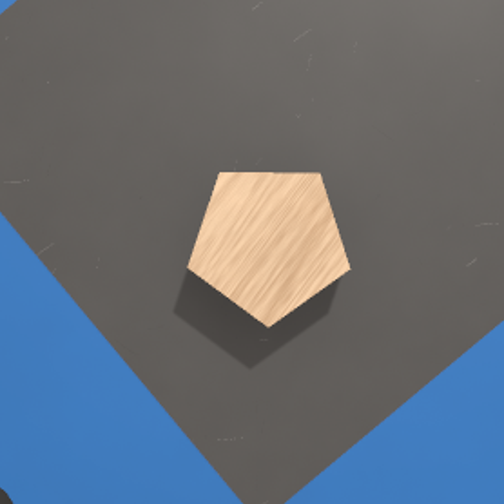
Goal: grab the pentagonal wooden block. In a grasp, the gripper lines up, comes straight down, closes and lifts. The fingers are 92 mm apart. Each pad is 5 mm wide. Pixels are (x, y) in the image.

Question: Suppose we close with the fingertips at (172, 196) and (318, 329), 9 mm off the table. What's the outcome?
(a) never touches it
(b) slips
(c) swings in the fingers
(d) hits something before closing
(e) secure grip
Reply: e
